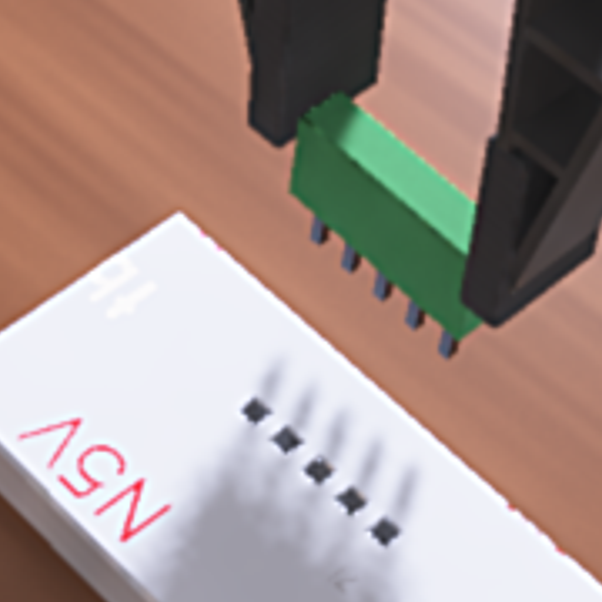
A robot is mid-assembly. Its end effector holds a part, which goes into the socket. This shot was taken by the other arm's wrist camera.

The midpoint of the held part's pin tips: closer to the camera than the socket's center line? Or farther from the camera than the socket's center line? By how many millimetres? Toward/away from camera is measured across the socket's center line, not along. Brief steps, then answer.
Leading end at (381, 294), socket at (318, 470)
Gap along the axis ≈ 6.2 mm
Pushed straight in, it lands at (377, 327)
Its miss has a component of 149.3 px farther from the camera
Scale that way ≈ 7.37 px/mm
Offset = 149.3 / 7.37 = 20.3 mm
Answer: 20.3 mm farther
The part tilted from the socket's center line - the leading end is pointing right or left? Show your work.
Leading end at (381, 294)
20 mm back along its center line: (405, 181)
If it were straight, that would be at (398, 179)
The difference has a component of 7.2 px right
At about 9.56 px/mm, that's 7.2 / 9.56 = 0.8 mm
Its top leans asin(0.8 / 20) = 2° that way, so its leading end points left
Answer: left
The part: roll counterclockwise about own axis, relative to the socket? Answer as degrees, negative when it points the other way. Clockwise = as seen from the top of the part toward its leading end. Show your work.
Across its leading end, its midline runs from (314, 235) to (451, 356)
Matched to the socket, that would run from (314, 235) to (451, 356)
So it's rolled about 0°
Answer: 0
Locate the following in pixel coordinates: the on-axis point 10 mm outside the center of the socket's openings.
(325, 418)
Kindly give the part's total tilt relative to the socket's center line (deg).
2
